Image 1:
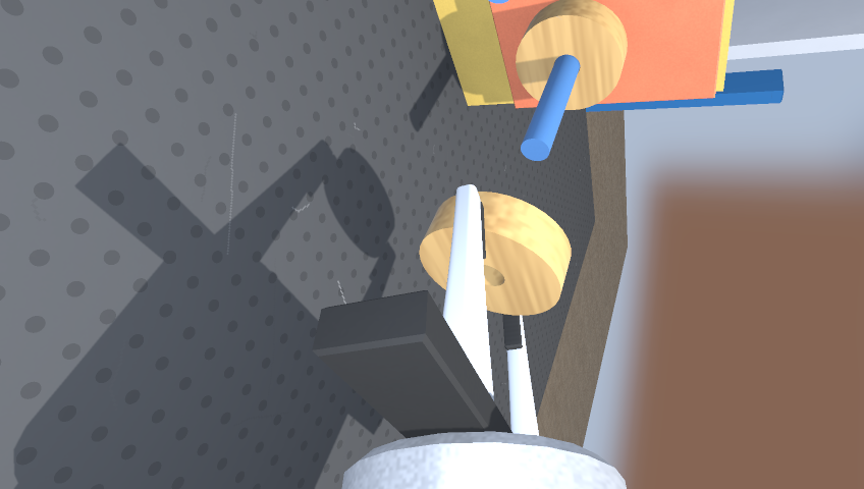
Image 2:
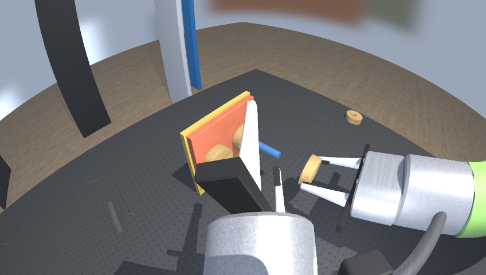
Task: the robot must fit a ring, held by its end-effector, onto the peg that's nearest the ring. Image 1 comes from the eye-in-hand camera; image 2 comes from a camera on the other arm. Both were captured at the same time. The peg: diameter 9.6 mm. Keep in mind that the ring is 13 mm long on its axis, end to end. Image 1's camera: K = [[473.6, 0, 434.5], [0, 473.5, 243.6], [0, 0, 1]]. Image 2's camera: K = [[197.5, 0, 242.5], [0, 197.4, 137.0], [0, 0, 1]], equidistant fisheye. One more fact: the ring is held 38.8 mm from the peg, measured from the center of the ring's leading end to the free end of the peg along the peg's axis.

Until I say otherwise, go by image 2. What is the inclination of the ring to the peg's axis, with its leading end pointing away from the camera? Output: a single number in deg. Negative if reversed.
0
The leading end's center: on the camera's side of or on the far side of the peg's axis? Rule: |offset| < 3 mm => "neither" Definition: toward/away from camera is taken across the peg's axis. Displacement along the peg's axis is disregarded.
neither
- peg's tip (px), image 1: x=534, y=150
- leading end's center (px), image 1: x=500, y=240
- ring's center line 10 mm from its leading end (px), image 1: x=489, y=267
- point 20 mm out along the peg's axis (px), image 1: x=518, y=193
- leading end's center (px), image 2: x=305, y=169
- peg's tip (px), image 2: x=278, y=155
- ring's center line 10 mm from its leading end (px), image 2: x=313, y=172
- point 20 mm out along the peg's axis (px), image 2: x=292, y=162
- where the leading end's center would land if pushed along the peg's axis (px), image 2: x=278, y=155
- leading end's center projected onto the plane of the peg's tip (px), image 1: x=534, y=150
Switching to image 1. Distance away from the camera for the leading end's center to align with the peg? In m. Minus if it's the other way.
-0.0001
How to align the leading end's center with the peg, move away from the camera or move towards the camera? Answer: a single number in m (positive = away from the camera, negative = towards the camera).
-0.0001
